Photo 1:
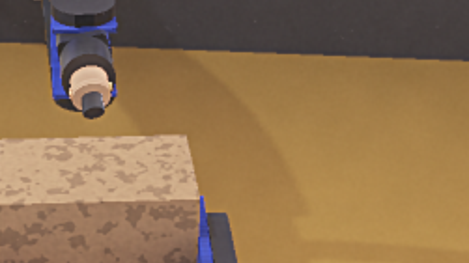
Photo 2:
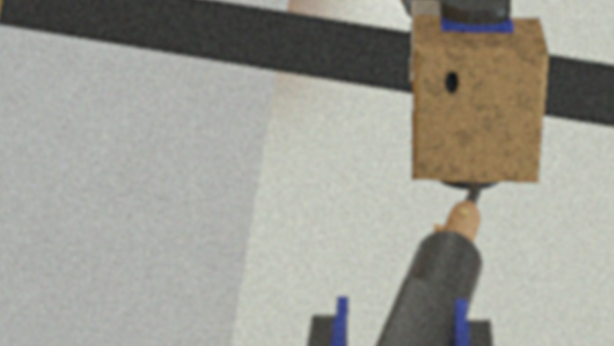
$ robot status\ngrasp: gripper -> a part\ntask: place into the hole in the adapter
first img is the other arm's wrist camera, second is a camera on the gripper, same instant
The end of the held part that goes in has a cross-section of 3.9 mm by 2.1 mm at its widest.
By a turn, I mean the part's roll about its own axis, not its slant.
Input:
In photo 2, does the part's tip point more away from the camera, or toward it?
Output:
Away
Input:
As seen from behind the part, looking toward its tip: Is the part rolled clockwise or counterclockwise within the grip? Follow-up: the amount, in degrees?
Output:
11° clockwise
